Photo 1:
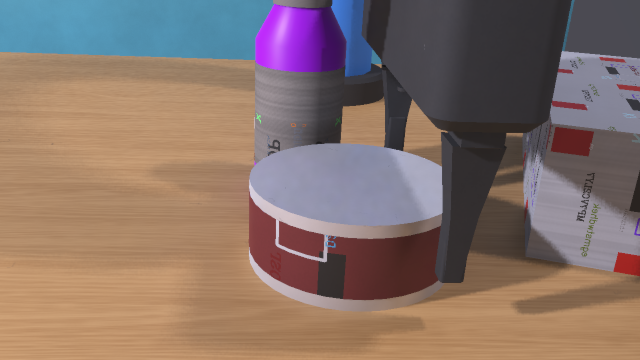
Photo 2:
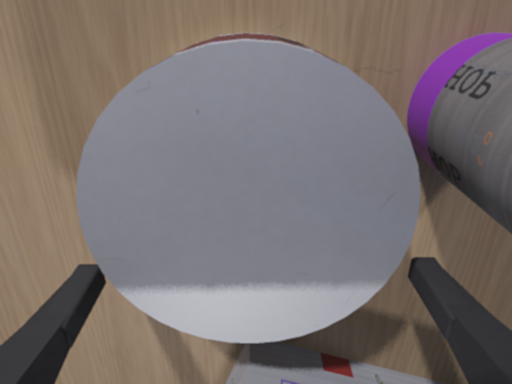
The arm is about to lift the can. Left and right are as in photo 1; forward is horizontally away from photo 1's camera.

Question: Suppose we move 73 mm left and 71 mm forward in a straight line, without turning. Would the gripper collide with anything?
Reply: Yes
